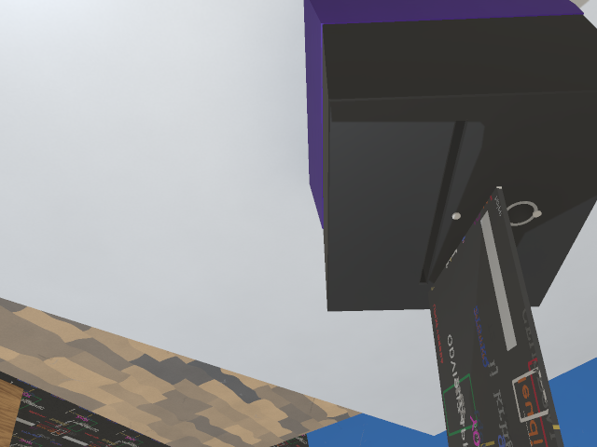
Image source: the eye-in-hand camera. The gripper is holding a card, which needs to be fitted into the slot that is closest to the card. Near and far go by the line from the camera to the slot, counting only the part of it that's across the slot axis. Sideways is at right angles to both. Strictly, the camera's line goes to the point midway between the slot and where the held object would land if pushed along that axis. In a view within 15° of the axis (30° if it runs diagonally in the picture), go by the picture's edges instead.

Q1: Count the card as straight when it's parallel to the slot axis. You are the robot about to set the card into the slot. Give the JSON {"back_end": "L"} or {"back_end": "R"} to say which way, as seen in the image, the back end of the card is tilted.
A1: {"back_end": "L"}

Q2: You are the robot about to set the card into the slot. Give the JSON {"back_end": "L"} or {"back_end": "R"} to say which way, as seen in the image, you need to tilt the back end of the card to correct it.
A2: {"back_end": "R"}

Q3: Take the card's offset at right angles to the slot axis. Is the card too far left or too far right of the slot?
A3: right

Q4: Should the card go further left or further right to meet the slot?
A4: left

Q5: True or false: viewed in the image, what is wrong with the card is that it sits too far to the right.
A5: True

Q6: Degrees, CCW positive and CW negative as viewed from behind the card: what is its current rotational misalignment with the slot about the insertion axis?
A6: -2.2°

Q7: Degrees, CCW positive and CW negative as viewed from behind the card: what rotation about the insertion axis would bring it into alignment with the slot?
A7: 2.2°

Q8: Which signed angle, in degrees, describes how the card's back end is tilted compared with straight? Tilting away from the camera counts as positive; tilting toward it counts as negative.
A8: +14.2°

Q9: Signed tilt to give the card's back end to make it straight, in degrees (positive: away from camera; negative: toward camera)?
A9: -14.2°

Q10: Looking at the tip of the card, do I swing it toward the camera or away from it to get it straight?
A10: Away

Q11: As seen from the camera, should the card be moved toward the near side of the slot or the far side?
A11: near
